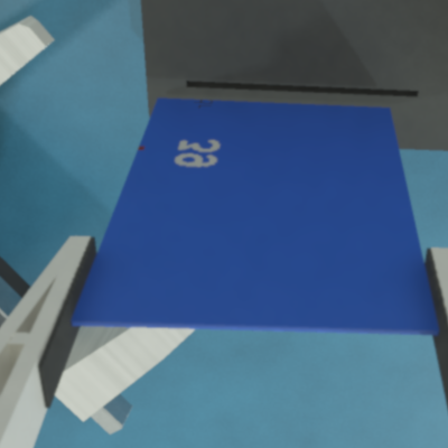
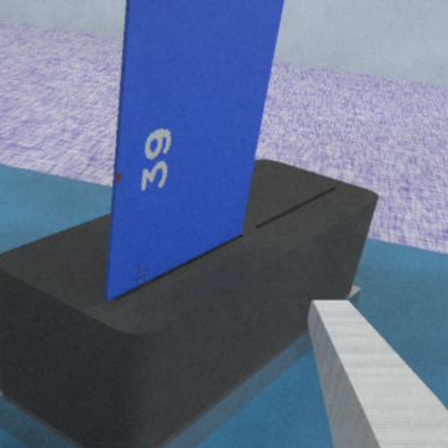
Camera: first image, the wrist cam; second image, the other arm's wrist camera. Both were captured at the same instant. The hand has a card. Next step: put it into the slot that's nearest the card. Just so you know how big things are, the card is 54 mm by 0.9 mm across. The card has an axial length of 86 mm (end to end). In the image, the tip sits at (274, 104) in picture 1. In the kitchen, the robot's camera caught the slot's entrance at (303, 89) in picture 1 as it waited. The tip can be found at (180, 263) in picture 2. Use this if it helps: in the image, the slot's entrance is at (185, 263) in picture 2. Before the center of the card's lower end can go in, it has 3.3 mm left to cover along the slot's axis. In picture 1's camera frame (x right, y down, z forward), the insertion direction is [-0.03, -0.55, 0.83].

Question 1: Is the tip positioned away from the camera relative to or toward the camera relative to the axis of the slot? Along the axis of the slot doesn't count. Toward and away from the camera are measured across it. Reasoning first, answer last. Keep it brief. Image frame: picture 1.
Picture 1: tip at (274, 104), slot at (303, 89)
Picture 2: tip at (180, 263), slot at (185, 263)
Let g be the gap along the axis, d the offset away from picture 1's camera, and s the offset to the right in picture 1
s ≈ -6.5 mm
In picture 1 it looks 3.6 mm out along the axis: 0.36 g + 0.93 d + 0.04 s = 3.6
In picture 2 it looks -0.1 mm out along the axis: 0.9 g - 0.24 d + 0.37 s = -0.1
Solving: g = 3.3 mm, d = 2.9 mm
Final answer: away
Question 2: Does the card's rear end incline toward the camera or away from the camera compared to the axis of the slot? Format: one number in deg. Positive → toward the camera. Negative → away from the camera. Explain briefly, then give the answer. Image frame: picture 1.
If it were straight, the card would be seen about 22° from end-on
It's seen about 22° from end-on
Its rear end leans 22 - 22 = 0°
Final answer: 0
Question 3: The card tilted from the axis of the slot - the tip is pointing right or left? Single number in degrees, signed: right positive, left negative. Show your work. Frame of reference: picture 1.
Tip at (274, 104)
50 mm back along its center line: (266, 209)
If it were straight, that would be at (266, 209)
The difference has a component of 0.0 px left
At about 5.47 px/mm, that's 0.0 / 5.47 = 0.0 mm
Its rear end leans asin(0.0 / 50) = 0° that way
Final answer: 0
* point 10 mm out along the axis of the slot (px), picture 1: (303, 105)
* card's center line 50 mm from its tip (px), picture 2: (211, 41)
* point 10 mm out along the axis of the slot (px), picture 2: (190, 227)
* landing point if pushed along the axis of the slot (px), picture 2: (178, 275)
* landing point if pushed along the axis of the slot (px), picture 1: (275, 98)
